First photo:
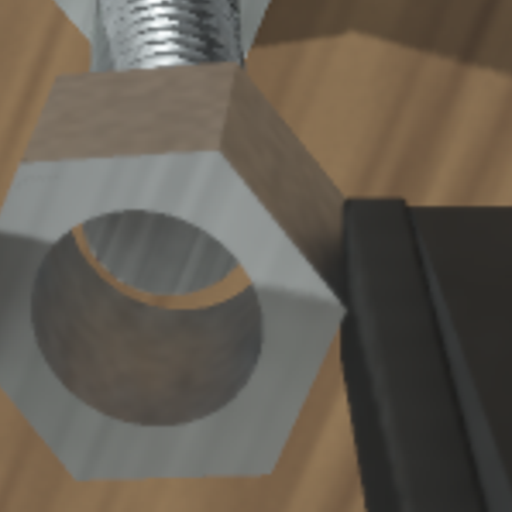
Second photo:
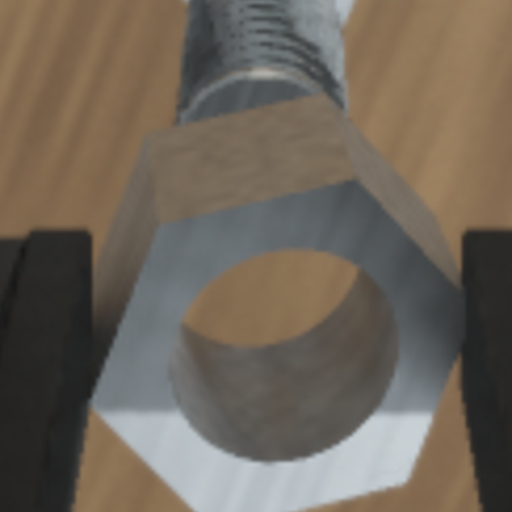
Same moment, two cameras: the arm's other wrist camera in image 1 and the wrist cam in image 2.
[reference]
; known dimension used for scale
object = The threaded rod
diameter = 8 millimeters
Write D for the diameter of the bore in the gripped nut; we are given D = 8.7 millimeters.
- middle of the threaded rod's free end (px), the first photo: x=169, y=217
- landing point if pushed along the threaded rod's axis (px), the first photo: x=170, y=167
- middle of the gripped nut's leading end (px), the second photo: x=260, y=250
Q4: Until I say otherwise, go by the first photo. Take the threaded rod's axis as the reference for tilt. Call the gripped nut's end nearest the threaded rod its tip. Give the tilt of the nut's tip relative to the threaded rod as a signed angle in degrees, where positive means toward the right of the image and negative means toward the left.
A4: +9°
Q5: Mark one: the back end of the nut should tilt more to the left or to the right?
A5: right
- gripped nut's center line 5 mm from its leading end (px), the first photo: x=153, y=288
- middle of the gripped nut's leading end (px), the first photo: x=171, y=212
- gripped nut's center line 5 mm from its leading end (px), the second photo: x=278, y=326
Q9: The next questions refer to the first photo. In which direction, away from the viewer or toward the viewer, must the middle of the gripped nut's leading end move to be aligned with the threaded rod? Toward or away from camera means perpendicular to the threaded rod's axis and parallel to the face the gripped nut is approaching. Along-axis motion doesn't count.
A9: away
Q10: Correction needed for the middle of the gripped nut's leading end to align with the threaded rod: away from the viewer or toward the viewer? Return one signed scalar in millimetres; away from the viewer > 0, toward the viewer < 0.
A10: 2.3
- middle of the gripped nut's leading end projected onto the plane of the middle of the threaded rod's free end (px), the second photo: x=260, y=205
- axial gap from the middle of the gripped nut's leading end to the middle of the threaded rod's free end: 3.3 mm
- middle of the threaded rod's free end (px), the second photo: x=261, y=155
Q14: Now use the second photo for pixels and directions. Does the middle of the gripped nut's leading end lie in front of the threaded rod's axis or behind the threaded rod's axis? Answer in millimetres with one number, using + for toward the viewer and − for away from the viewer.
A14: -2.3
